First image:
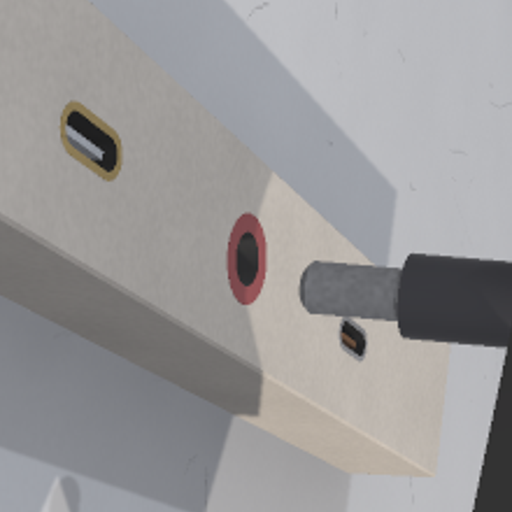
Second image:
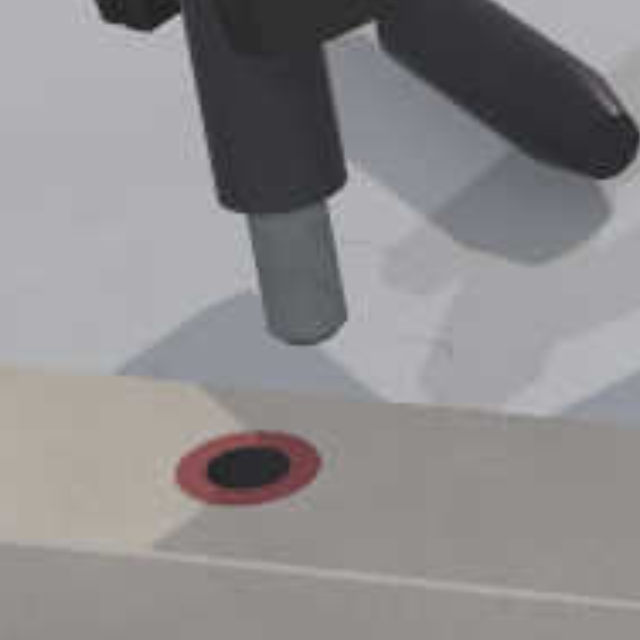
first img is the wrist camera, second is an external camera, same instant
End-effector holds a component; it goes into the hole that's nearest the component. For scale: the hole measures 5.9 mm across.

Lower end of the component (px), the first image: (305, 286)
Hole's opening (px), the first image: (247, 259)
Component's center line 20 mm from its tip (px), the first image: (494, 303)
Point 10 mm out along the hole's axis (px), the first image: (334, 261)
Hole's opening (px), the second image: (248, 468)
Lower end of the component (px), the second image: (309, 333)
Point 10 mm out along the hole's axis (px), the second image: (233, 340)
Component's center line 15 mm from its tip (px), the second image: (272, 132)
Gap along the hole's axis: 8.7 mm
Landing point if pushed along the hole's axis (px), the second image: (321, 444)
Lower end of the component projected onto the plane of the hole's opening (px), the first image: (226, 284)
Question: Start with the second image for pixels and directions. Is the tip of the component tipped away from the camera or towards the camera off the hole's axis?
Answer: Towards
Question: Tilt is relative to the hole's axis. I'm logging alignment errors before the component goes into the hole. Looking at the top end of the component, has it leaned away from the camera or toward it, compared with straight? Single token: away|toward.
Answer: away
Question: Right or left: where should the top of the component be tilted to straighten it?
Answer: right
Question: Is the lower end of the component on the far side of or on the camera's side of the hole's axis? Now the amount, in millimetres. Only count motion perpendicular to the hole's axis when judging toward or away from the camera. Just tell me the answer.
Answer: Far side, 2.1 mm
